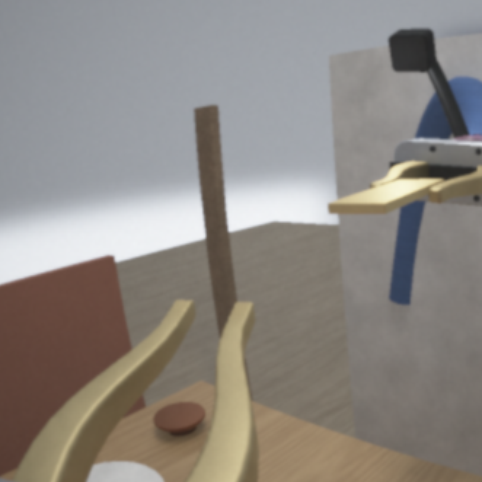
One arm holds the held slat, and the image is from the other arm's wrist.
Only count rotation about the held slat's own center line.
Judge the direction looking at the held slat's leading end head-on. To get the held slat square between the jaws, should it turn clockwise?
Yes
